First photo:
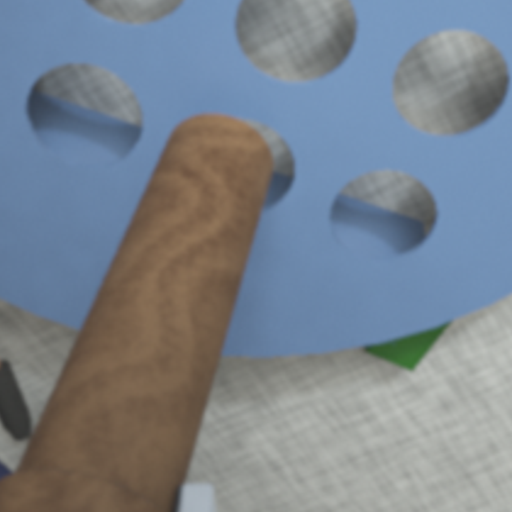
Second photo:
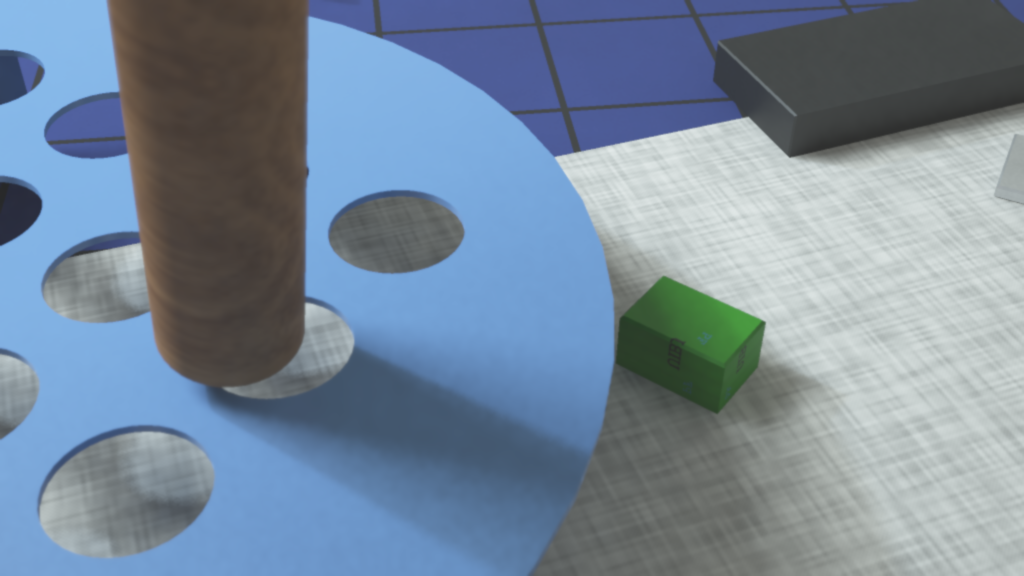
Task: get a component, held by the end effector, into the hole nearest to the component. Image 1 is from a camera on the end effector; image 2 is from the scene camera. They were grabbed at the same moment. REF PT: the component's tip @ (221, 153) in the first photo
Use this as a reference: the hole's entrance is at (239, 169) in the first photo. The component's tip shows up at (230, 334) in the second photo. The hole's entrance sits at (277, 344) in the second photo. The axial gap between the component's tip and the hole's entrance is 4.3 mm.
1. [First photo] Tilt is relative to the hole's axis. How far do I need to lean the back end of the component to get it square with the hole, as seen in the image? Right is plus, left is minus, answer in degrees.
7°
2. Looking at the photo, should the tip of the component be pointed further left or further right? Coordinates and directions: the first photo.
It should be pointed further left.
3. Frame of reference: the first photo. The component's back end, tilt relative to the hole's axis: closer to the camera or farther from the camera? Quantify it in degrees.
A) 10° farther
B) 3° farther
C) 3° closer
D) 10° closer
A
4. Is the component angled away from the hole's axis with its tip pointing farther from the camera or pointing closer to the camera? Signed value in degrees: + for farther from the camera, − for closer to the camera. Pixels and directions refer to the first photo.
-10
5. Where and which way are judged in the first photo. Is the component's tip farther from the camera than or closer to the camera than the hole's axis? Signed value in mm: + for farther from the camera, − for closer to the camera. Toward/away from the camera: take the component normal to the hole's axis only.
-5.5
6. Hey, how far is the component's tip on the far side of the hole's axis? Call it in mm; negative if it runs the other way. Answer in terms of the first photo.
-5.5
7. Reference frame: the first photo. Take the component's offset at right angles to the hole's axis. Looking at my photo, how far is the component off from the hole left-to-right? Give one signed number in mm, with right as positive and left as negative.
-4.3 mm
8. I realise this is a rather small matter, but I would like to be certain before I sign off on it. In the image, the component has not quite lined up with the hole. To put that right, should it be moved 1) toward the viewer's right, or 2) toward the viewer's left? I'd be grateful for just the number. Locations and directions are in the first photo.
1
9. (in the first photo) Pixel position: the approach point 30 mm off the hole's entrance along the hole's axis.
(230, 244)
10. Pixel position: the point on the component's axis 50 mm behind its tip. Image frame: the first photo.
(157, 327)
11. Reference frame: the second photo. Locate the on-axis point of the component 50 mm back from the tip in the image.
(215, 96)
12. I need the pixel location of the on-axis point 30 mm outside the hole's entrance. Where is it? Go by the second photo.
(253, 193)
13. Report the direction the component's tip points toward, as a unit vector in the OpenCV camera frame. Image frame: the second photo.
[-0.13, 0.63, 0.76]
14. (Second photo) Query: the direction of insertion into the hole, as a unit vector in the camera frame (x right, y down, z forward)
[-0.01, 0.76, 0.65]
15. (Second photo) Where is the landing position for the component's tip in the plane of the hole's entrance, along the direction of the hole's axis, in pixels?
(234, 354)
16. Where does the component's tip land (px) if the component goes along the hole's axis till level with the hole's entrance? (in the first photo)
(223, 144)
